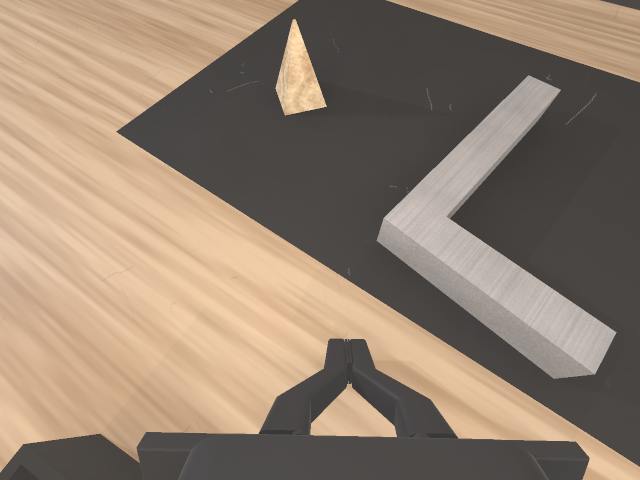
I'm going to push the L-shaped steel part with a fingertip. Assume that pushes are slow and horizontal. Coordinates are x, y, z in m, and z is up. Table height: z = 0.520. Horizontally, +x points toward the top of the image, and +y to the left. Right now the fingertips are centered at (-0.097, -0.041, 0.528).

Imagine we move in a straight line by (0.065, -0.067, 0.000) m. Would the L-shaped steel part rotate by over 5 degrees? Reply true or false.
false

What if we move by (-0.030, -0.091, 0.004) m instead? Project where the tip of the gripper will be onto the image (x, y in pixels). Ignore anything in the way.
(576, 424)

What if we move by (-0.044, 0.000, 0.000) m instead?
(351, 466)
